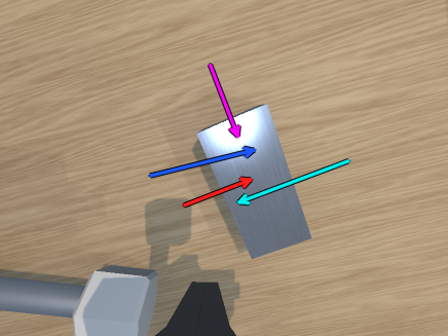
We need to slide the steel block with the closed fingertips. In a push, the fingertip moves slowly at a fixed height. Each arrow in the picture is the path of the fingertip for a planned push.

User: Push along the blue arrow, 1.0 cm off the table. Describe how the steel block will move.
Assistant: It slides, and turns clockwise by about 40° (seen from above).
